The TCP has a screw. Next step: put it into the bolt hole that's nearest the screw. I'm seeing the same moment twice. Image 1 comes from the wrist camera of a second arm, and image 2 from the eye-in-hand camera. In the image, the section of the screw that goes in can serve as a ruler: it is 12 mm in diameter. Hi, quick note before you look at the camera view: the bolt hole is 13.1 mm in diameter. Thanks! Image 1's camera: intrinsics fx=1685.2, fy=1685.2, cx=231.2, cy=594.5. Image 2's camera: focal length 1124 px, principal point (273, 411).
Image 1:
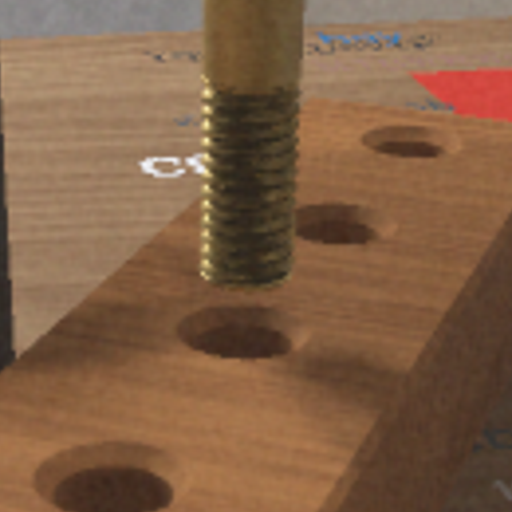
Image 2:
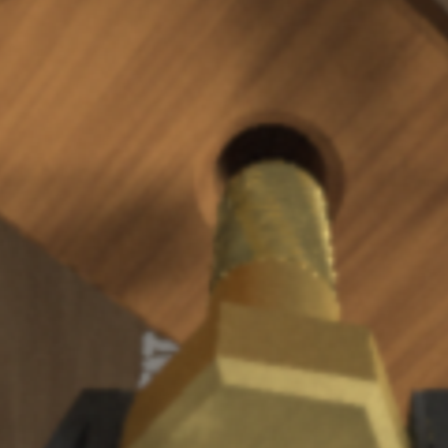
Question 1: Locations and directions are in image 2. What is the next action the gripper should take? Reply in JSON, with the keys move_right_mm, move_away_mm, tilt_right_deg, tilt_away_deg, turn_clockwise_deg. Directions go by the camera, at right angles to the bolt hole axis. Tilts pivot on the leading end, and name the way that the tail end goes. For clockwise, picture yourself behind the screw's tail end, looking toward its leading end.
{"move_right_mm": -0.2, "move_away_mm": -0.4, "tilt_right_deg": 0, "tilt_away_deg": 0, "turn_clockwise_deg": 0}
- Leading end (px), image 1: (246, 275)
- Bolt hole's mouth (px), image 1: (243, 331)
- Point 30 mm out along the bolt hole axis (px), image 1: (249, 94)
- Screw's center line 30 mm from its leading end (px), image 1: (252, 29)
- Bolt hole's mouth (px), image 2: (270, 185)
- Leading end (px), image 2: (272, 212)
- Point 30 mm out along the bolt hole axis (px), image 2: (269, 305)
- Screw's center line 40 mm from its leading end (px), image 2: (271, 410)
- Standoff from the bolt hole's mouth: 7.3 mm
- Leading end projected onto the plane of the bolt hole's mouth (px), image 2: (272, 188)
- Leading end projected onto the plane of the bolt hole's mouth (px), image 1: (245, 330)
